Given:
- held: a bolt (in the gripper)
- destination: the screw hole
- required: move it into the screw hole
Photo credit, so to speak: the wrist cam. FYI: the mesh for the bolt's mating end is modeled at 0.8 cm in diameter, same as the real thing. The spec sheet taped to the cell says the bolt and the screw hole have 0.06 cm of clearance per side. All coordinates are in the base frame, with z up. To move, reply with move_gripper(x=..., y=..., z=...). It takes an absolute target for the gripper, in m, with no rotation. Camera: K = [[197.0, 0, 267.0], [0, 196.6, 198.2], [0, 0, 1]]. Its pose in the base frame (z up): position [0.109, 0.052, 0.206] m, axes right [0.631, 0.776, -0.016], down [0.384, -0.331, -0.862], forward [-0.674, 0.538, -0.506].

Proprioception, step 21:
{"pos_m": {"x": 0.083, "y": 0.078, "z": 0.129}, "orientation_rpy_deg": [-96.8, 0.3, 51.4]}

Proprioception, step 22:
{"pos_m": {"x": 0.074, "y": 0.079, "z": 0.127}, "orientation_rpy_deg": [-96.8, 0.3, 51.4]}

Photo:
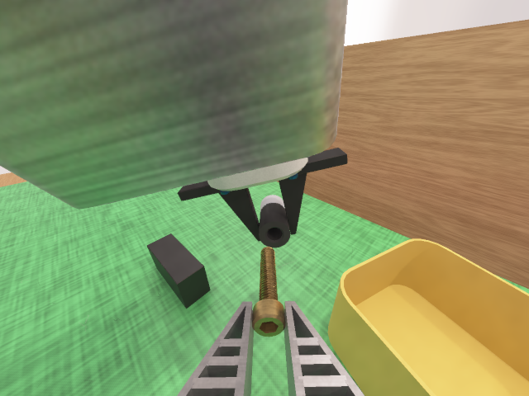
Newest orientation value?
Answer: [-96.8, 0.3, 51.4]

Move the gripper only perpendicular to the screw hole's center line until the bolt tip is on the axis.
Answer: move_gripper(x=0.076, y=0.083, z=0.131)

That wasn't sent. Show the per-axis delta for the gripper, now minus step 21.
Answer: {"x": -0.009, "y": 0.001, "z": -0.002}
